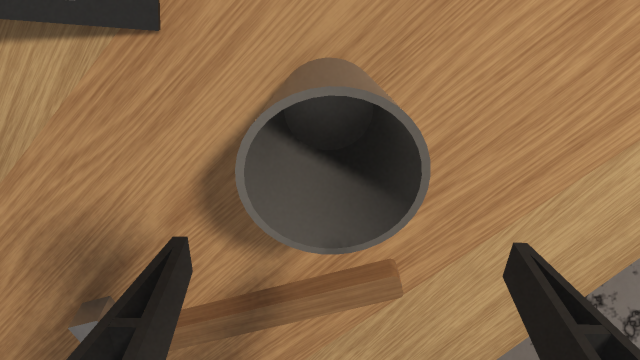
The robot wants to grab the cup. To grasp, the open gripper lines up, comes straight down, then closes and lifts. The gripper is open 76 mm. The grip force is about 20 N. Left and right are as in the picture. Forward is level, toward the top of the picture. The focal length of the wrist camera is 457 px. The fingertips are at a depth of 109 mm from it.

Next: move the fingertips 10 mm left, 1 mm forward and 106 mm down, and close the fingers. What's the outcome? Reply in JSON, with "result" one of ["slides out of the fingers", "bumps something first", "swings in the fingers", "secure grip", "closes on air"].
{"result": "bumps something first"}

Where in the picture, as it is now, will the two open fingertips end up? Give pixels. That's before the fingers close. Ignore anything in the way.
[224, 92] and [398, 96]

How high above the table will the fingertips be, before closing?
40 mm

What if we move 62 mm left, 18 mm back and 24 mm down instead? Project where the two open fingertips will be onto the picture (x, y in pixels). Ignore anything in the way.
[13, 248] and [265, 253]

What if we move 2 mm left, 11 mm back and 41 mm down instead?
[217, 197] and [449, 201]

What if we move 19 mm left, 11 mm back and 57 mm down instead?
[178, 173] and [390, 178]

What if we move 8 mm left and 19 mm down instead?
[175, 209] and [453, 214]
